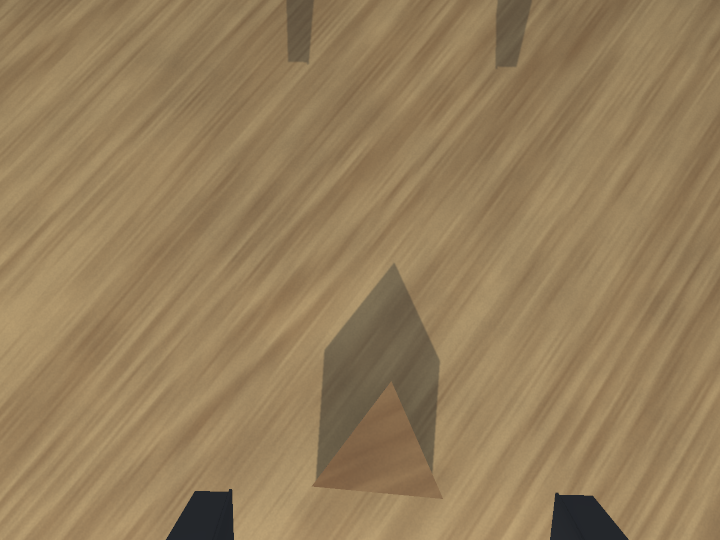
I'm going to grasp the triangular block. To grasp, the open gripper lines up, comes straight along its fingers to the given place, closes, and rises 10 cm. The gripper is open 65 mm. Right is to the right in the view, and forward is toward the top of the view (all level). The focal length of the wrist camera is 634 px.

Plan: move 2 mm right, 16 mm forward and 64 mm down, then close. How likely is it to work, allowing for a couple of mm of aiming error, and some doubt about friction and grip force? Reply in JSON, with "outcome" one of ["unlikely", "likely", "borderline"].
{"outcome": "unlikely"}
